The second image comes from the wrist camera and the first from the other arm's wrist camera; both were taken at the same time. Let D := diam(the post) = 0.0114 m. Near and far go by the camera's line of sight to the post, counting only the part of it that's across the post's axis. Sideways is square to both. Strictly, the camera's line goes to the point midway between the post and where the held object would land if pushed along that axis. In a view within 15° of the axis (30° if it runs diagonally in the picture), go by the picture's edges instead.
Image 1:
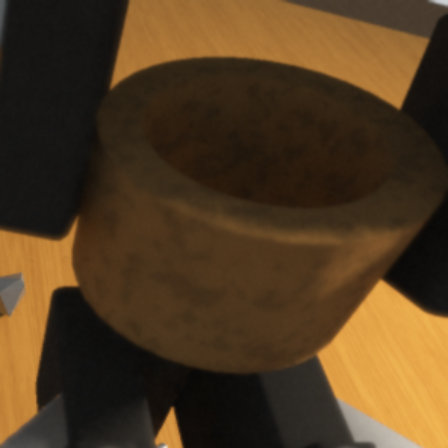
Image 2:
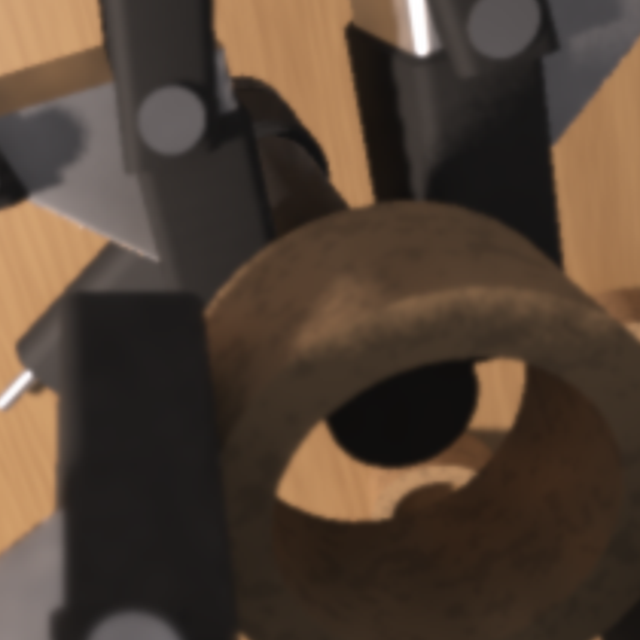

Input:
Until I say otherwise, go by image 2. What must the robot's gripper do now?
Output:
It's lined up and straight, so slide it straight on.
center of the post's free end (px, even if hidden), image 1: (186, 263)
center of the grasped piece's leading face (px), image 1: (203, 268)
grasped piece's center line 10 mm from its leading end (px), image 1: (236, 193)
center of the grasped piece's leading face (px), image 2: (377, 397)
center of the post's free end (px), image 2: (402, 402)
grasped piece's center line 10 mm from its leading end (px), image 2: (416, 464)
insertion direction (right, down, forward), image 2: [-0.02, -0.48, 0.88]
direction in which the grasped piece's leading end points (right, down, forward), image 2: [-0.02, -0.48, 0.88]
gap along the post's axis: 0.2 mm
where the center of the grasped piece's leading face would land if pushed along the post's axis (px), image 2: (376, 396)
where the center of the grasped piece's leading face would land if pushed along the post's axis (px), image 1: (203, 269)
